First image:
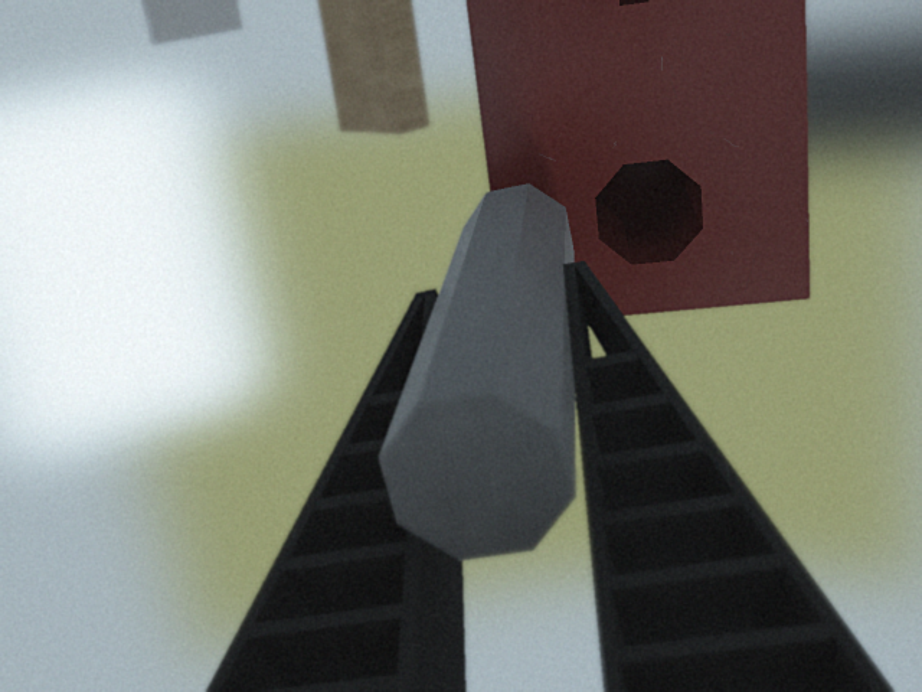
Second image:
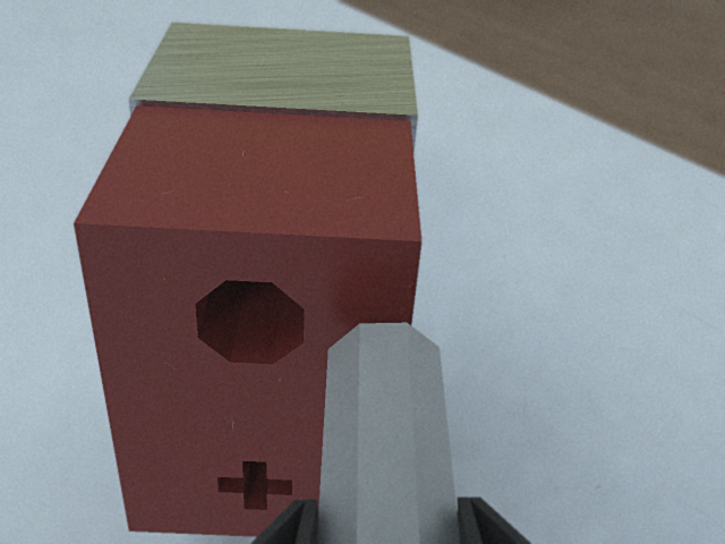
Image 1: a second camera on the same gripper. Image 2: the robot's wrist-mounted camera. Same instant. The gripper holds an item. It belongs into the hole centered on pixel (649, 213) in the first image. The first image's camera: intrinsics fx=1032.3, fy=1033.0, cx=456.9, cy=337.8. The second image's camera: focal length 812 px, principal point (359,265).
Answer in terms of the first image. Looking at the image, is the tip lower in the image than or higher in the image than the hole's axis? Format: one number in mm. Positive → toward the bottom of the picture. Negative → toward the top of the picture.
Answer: 2.9
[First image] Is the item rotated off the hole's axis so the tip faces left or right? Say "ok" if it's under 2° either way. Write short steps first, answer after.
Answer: Tip at (518,237)
50 mm back along its center line: (500,340)
If it were straight, that would be at (500,340)
The difference has a component of 0.0 px left
At about 7.55 px/mm, that's 0.0 / 7.55 = 0.0 mm
Its tail end leans asin(0.0 / 50) = 0° that way
Final answer: ok
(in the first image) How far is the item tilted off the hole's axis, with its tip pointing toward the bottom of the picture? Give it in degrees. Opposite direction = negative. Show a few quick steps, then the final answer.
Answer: Tip at (518,237)
50 mm back along its center line: (500,340)
If it were straight, that would be at (500,340)
The difference has a component of 0.0 px toward the bottom of the picture
At about 7.03 px/mm, that's 0.0 / 7.03 = 0.0 mm
Its tail end leans asin(0.0 / 50) = 0° that way
Final answer: 0
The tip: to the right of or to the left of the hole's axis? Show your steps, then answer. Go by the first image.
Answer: Tip at (518,237), hole at (649,213)
Gap along the axis ≈ 8.1 mm
Pushed straight in, it lands at (520,225)
Its miss has a component of 128.2 px left
Scale that way ≈ 5.5 px/mm
Offset = 128.2 / 5.5 = 23.3 mm
Final answer: left
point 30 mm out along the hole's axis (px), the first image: (662,261)
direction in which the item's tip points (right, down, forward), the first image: [0.10, -0.36, 0.93]
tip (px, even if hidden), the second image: (384,363)
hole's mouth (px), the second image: (250,323)
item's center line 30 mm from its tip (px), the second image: (387,511)
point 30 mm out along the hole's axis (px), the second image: (226,457)
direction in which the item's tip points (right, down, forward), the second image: [0.01, -0.59, 0.81]
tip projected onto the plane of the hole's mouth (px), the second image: (383,331)
